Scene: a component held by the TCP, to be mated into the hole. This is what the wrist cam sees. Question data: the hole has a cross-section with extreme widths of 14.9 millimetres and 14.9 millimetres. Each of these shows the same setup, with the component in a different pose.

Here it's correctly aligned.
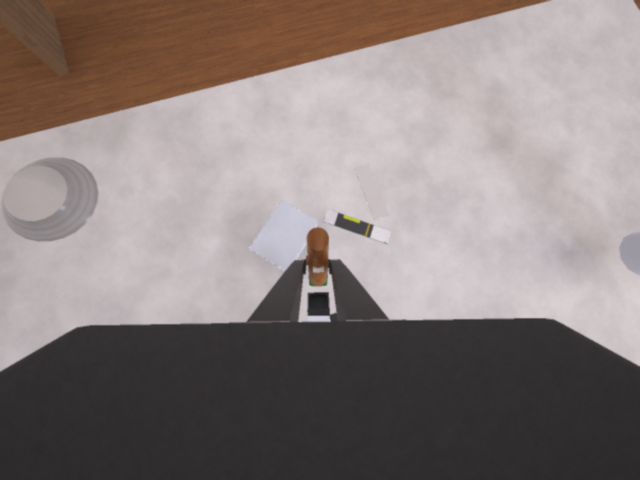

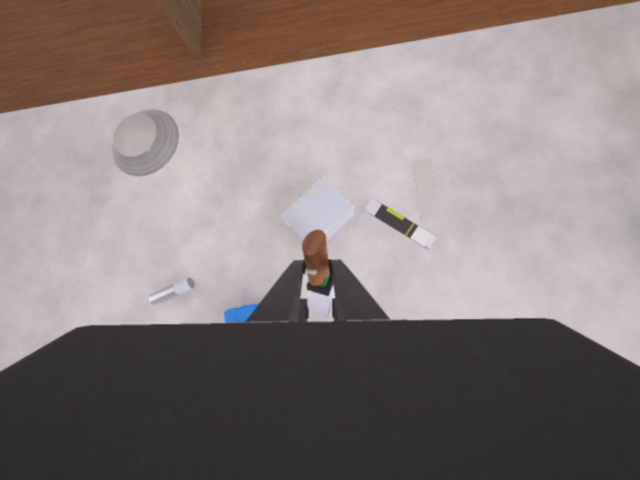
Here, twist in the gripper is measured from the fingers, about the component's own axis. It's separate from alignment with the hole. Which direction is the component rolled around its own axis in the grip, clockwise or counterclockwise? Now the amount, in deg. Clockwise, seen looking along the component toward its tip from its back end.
21.5° clockwise
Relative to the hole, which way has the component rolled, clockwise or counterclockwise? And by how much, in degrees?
1.5° clockwise
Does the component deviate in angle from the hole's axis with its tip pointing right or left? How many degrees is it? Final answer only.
4.4° right
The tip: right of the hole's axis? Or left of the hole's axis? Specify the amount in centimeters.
0.15 cm left
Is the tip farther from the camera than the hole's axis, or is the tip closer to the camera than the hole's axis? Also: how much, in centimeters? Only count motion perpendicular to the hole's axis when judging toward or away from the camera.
0.50 cm closer
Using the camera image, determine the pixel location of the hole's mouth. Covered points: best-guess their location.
[321, 278]
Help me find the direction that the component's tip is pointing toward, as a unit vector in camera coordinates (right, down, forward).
[0.08, 0.65, 0.76]

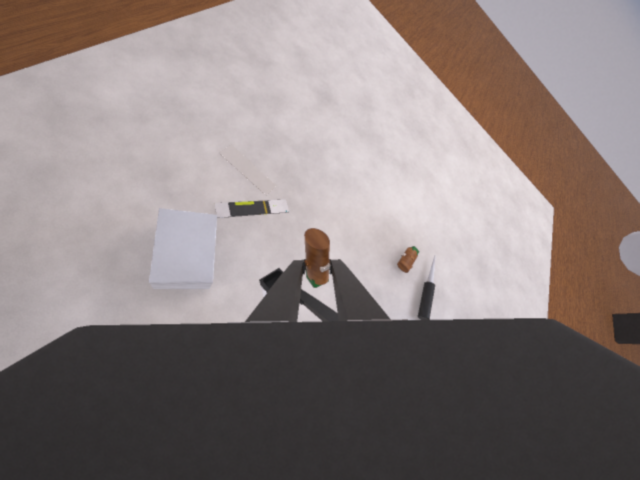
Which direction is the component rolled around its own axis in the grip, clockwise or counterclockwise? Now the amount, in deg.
29.7° counterclockwise
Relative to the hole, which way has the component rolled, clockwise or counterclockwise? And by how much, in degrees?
10.1° clockwise
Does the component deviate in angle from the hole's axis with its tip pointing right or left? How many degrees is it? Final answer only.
0.0°
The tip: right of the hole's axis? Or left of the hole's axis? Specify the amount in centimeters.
2.96 cm right
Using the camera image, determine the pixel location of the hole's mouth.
[275, 280]
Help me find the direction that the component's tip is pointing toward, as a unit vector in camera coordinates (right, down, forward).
[0.00, 0.72, 0.69]

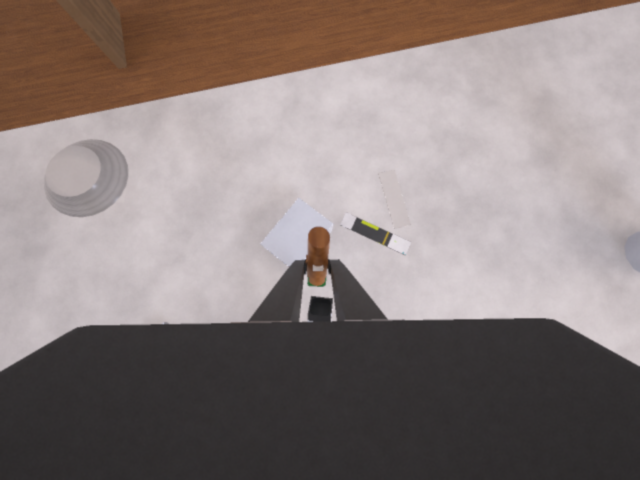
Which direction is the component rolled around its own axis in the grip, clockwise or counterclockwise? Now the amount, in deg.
0.1° counterclockwise
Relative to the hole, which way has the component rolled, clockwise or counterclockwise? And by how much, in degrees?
8.1° counterclockwise
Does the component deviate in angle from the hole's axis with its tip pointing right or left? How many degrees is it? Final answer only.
2.1° left
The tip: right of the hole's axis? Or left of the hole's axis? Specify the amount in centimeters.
0.33 cm left
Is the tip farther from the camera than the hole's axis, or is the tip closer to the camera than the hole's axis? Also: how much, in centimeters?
0.75 cm farther
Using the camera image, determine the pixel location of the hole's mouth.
[320, 306]
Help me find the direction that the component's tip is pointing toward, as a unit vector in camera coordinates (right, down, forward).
[-0.05, 0.76, 0.65]

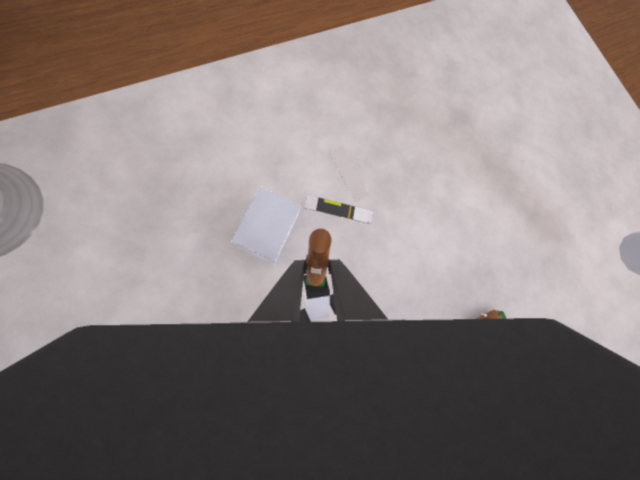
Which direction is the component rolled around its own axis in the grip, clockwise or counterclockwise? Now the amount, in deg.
7.4° clockwise
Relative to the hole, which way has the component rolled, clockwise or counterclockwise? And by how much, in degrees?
16.6° clockwise
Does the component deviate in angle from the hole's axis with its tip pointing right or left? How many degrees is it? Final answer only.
4.4° left
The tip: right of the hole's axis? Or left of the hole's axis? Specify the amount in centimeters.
0.03 cm left
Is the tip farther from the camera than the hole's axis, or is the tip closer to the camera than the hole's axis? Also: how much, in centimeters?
0.42 cm closer
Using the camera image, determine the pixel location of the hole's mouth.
[316, 282]
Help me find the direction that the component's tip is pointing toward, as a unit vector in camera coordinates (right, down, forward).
[-0.08, 0.68, 0.73]

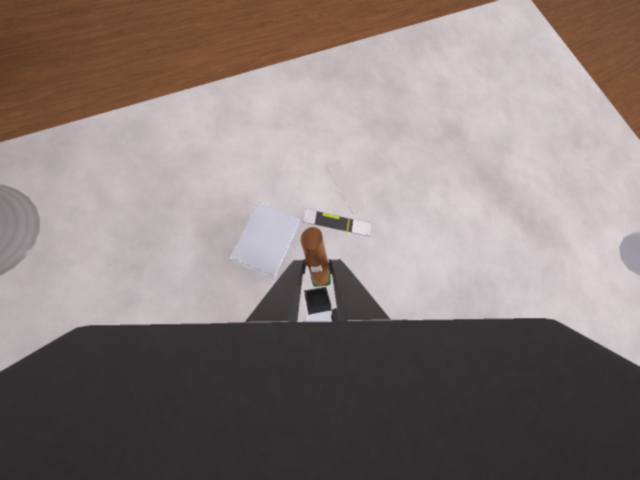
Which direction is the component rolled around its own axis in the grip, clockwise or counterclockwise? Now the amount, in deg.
0.0°
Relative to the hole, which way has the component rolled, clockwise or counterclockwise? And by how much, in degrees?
10.6° clockwise
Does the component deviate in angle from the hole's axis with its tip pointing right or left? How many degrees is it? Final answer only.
8.8° right
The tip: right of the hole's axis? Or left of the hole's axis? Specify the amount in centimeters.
0.36 cm right
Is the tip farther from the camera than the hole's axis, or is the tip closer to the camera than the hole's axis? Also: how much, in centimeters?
0.31 cm farther
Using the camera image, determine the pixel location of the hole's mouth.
[317, 297]
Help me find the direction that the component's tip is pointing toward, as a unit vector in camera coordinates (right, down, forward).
[0.16, 0.73, 0.66]
